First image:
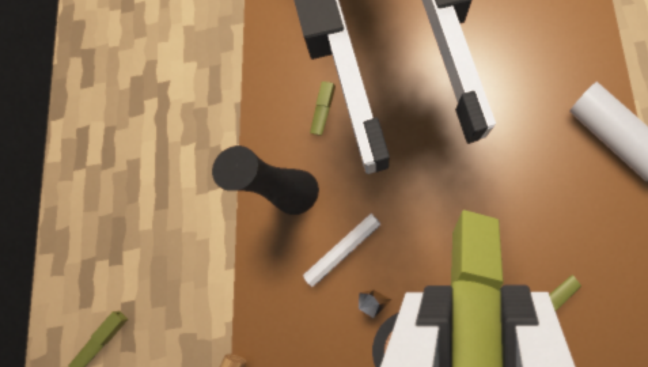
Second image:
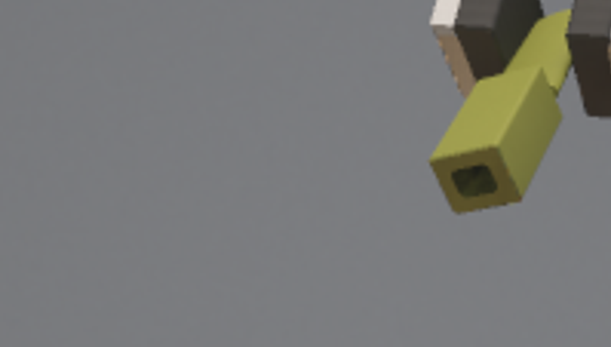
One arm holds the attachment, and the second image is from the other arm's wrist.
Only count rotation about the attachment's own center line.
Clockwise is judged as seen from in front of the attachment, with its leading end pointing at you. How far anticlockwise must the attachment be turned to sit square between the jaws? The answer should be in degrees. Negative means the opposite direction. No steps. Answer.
-20
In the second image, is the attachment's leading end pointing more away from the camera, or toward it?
Toward
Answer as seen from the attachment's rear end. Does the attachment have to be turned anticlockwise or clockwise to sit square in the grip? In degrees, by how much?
20° anticlockwise
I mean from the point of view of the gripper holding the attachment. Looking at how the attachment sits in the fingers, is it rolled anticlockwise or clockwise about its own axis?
Clockwise
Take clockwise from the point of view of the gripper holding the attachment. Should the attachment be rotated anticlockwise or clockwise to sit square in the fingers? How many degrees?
20° anticlockwise
